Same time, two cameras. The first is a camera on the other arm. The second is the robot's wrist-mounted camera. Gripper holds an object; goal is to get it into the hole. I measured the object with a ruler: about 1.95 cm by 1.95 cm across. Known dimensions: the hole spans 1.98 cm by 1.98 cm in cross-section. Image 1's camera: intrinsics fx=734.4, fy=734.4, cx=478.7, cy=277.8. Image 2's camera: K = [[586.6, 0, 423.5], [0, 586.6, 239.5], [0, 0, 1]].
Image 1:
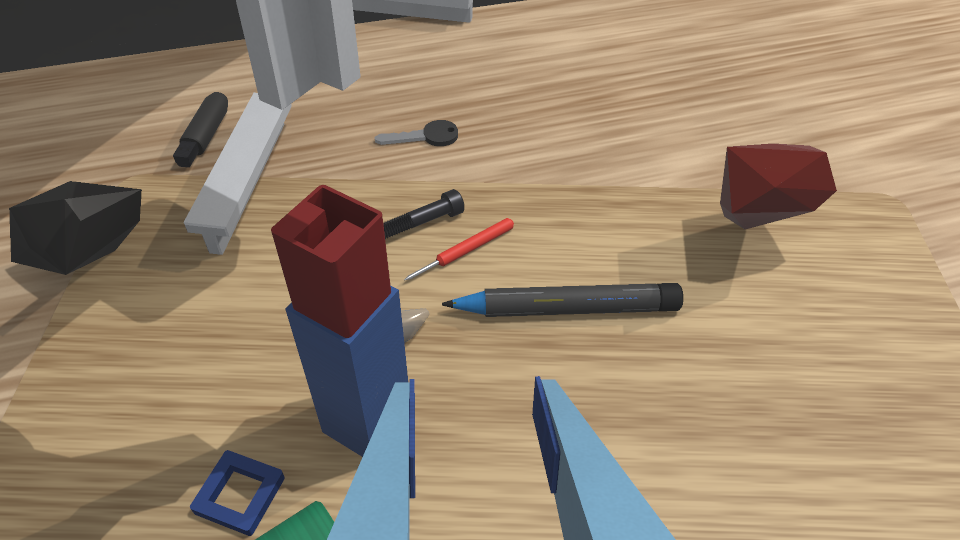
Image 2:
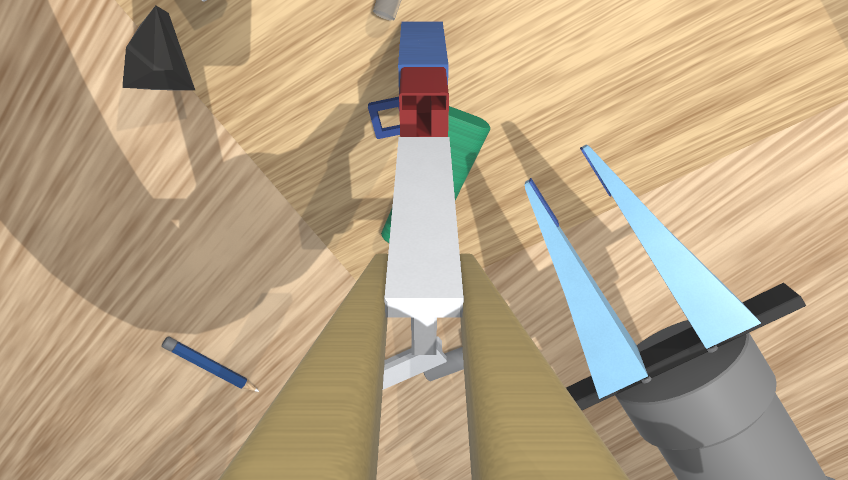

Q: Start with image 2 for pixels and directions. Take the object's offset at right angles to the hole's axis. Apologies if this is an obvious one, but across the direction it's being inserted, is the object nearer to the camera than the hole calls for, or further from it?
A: nearer
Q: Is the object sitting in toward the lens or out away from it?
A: in
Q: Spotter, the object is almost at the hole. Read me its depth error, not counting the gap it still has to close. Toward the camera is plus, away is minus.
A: +1 mm
